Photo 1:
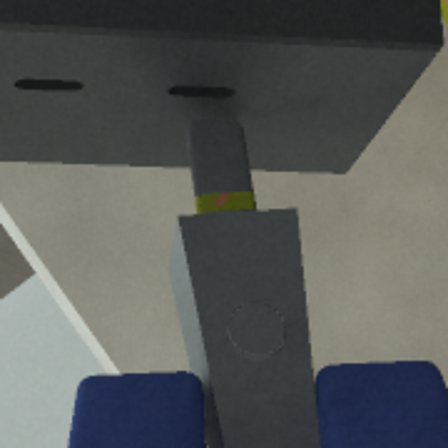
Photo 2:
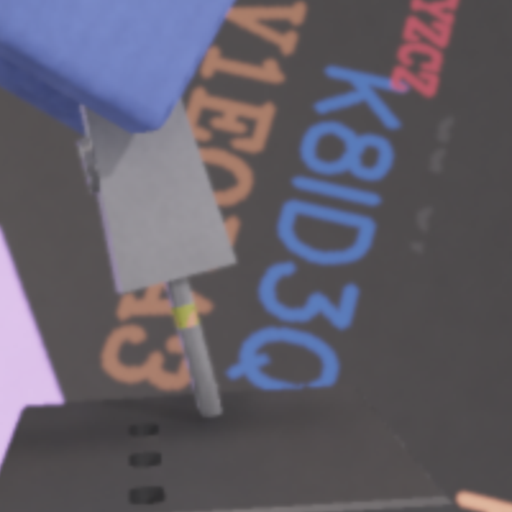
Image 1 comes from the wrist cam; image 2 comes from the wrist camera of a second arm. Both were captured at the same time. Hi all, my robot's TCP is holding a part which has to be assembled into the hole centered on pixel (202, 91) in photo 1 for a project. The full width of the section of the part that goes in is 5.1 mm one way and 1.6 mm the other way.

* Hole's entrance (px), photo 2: (144, 429)
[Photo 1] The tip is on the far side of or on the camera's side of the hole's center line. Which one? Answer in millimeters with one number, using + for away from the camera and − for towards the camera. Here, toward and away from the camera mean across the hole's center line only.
5.7
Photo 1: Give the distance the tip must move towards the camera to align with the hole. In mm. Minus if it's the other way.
5.7
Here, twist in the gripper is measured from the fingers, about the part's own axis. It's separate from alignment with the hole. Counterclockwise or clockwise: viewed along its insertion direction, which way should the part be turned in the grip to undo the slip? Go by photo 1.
It should be turned counterclockwise in the grip.
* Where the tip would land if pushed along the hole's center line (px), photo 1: (212, 116)
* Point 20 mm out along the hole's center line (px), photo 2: (127, 178)
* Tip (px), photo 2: (211, 414)
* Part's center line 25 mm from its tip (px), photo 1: (255, 392)
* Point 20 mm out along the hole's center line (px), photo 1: (209, 326)
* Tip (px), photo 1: (212, 123)
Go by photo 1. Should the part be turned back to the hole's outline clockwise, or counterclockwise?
clockwise
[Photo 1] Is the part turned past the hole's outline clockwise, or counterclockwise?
counterclockwise
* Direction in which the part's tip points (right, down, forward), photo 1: [-0.12, -0.83, 0.55]
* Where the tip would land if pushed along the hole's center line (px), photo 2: (211, 421)
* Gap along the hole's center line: 0.6 mm
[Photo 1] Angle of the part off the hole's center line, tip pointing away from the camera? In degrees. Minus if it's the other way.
10
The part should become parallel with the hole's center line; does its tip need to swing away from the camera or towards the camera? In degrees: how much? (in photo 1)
Towards, 10 degrees
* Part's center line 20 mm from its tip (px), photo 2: (147, 173)
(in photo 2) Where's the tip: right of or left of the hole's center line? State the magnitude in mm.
Right, 5.4 mm
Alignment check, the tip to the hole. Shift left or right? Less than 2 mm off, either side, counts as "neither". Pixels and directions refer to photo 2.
Left
